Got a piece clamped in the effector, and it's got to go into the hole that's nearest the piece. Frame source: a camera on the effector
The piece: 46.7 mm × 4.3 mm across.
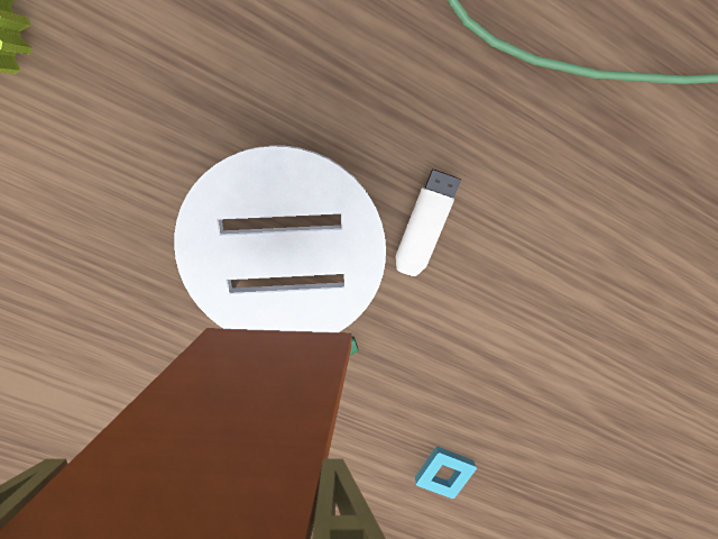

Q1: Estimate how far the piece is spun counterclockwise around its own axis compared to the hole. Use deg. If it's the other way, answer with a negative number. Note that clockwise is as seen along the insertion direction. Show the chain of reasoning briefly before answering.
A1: Across its tip, its midline runs from (207, 333) to (351, 338)
Matched to the hole, that would run from (208, 336) to (351, 336)
So it's rolled about 2° clockwise
Final answer: -2
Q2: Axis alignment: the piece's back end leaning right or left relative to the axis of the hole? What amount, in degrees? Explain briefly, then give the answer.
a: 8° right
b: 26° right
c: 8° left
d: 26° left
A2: Tip at (278, 336)
50 mm back along its center line: (218, 437)
If it were straight, that would be at (250, 452)
The difference has a component of 34.7 px left
At about 4.83 px/mm, that's 34.7 / 4.83 = 7.2 mm
Its back end leans asin(7.2 / 50) = 8° that way, so its tip points right
Final answer: c
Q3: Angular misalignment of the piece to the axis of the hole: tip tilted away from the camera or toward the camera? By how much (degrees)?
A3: away, 2°
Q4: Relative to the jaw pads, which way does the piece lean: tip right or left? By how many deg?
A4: right, 4°
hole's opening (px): (286, 283)
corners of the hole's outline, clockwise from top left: (227, 280), (343, 274), (344, 287), (229, 293)
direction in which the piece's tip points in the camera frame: [0.08, -0.27, 0.96]
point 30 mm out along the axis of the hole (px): (277, 316)
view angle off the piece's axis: 29°
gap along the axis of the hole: 46.0 mm
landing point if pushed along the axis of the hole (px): (292, 282)
